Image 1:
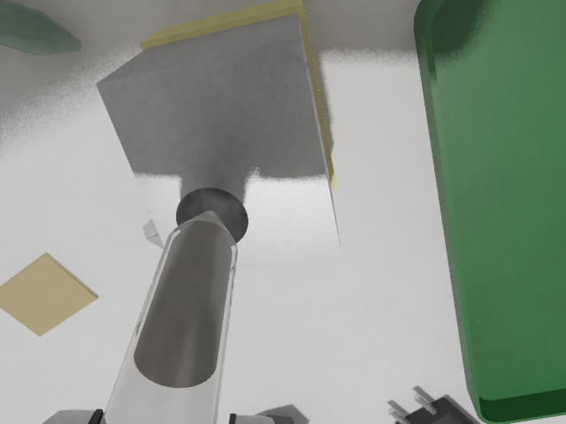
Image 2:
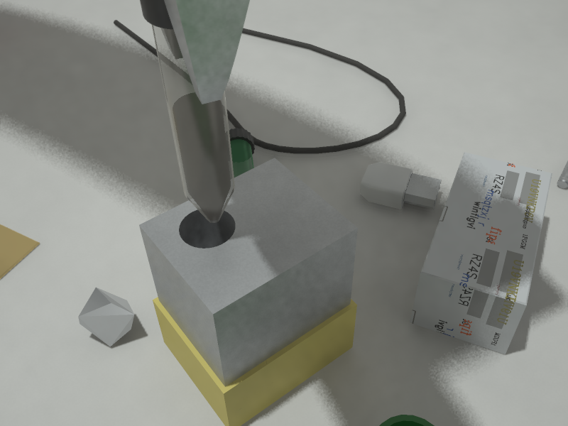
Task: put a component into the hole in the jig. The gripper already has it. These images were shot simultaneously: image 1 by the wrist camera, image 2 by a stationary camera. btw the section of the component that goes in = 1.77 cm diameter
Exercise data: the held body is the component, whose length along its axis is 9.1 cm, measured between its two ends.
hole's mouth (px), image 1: (212, 219)
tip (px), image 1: (209, 217)
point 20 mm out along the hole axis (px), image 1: (199, 261)
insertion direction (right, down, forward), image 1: [0.02, -0.50, 0.87]
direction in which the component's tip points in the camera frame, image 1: [-0.01, -0.51, 0.86]
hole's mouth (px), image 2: (207, 227)
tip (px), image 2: (213, 218)
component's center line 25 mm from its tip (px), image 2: (206, 167)
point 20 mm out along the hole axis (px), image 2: (201, 186)
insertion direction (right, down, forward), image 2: [0.02, 0.71, 0.70]
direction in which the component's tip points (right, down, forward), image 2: [0.02, 0.69, 0.73]
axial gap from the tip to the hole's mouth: 3.4 mm
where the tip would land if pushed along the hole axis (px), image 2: (214, 225)
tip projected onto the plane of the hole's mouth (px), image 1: (211, 211)
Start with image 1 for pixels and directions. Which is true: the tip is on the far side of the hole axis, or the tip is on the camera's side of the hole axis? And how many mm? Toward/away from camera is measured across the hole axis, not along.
2.8 mm to the camera's side
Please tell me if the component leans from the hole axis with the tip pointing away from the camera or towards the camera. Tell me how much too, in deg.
0°
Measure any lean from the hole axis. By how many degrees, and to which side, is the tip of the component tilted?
2° to the left
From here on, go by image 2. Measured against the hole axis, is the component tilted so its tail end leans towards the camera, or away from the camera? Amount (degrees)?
2° towards
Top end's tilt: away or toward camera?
toward
